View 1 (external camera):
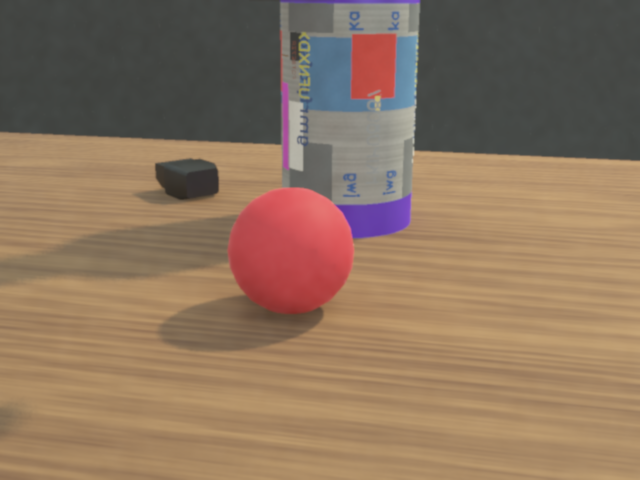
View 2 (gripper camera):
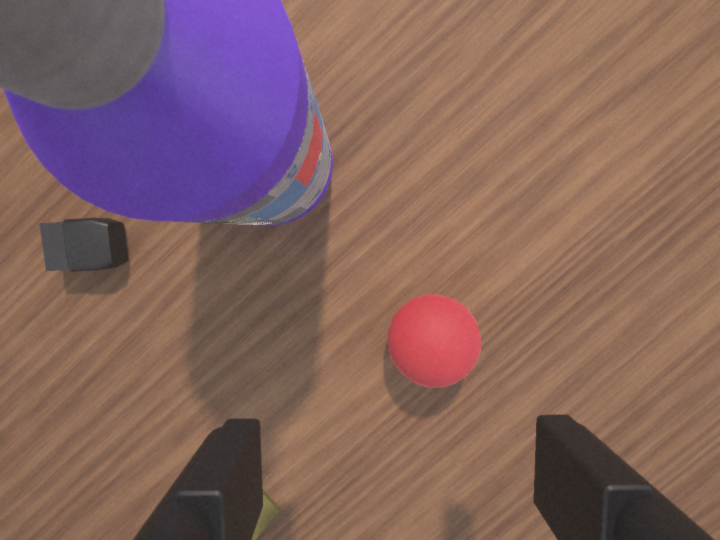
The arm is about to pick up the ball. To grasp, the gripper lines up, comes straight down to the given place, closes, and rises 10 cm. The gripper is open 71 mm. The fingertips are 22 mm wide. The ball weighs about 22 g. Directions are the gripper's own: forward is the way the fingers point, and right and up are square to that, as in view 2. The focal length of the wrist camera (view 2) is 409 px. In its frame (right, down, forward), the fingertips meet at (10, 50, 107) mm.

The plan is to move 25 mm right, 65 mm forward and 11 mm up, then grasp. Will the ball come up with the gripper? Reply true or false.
false

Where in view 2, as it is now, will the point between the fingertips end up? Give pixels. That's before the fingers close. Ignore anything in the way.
(442, 347)

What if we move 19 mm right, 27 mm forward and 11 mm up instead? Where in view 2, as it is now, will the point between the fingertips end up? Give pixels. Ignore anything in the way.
(449, 381)

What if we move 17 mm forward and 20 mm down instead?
(392, 492)
